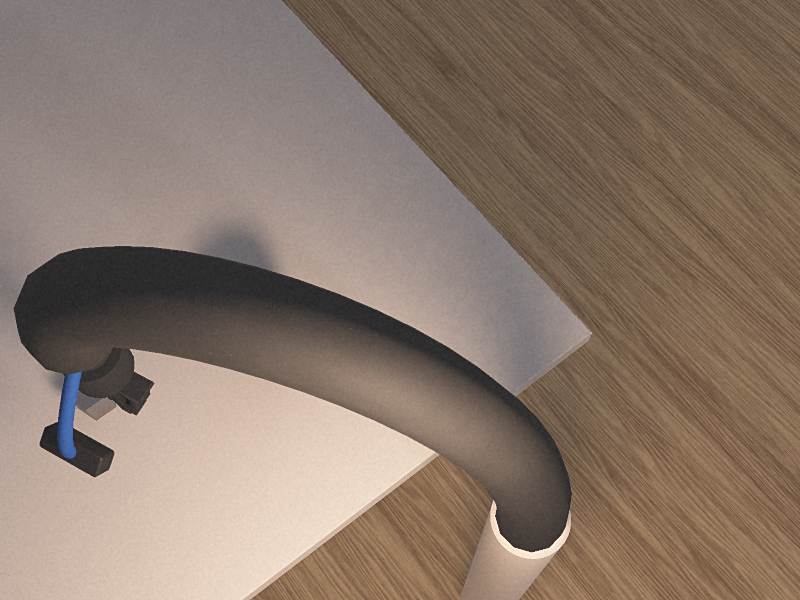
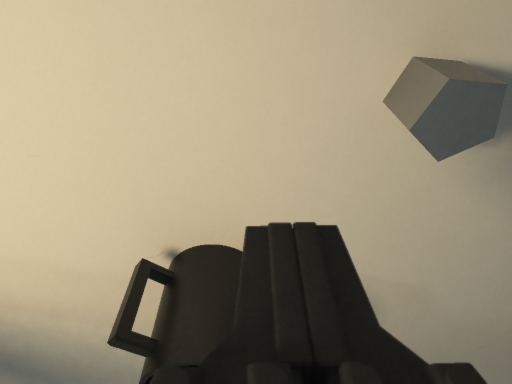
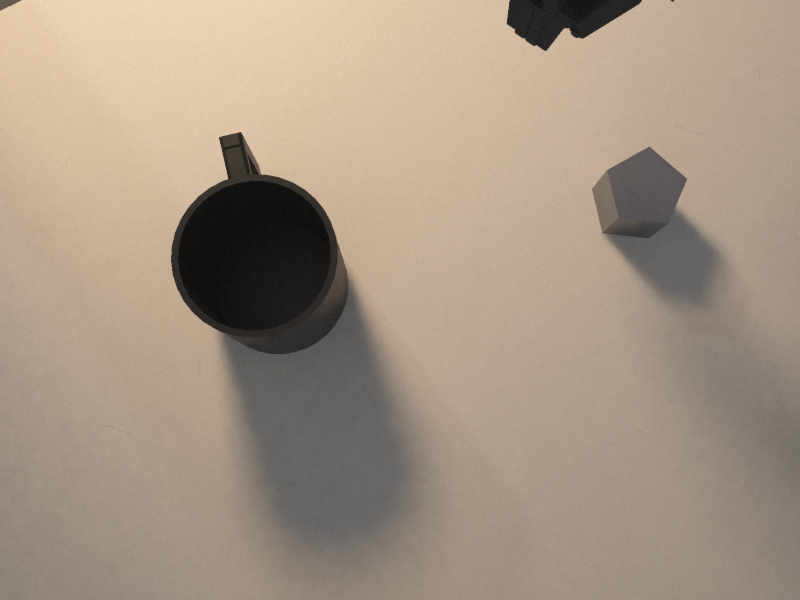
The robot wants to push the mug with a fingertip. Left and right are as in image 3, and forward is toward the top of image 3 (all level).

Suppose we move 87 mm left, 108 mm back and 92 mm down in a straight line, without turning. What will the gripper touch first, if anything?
The mug
